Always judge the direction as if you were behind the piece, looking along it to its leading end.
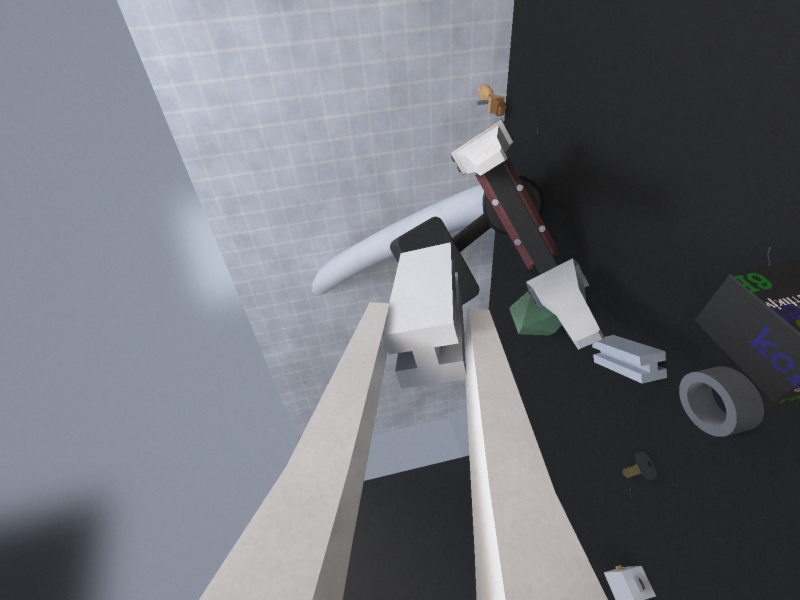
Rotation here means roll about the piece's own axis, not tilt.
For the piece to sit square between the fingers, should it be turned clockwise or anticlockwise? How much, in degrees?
17° clockwise

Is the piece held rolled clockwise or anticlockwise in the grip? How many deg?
17° anticlockwise
